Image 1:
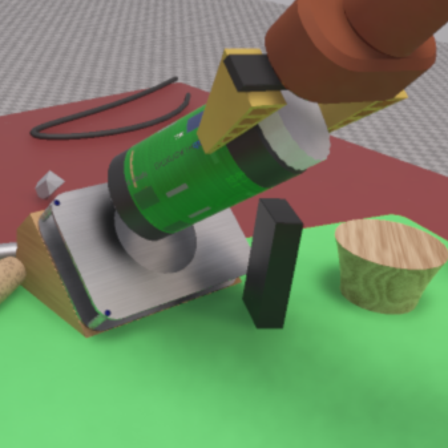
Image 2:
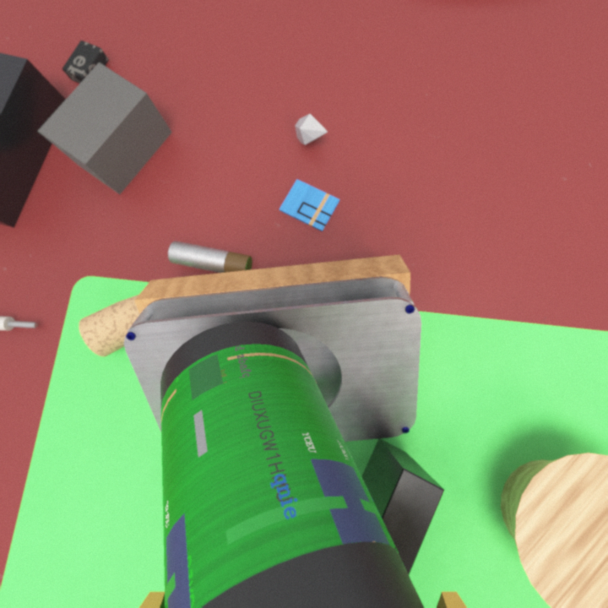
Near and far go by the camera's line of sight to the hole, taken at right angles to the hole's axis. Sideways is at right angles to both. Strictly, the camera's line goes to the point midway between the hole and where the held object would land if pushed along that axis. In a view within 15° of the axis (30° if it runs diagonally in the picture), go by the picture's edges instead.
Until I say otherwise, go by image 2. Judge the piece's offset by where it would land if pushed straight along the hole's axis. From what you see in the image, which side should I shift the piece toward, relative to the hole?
The right
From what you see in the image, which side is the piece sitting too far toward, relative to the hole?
The left
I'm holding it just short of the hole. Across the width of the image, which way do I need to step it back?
To the right.
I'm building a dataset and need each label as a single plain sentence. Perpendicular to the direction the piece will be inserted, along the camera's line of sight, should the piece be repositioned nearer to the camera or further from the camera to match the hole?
It should be repositioned further from the camera.
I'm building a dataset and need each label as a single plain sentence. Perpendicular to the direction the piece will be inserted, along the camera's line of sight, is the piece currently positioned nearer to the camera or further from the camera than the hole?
It is positioned nearer to the camera.
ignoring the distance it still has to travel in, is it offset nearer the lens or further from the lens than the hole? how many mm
nearer the lens, 13.3 mm
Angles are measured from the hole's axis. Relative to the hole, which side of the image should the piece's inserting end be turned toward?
Right
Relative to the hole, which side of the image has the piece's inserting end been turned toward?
Left
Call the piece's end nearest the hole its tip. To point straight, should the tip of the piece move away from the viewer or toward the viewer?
away
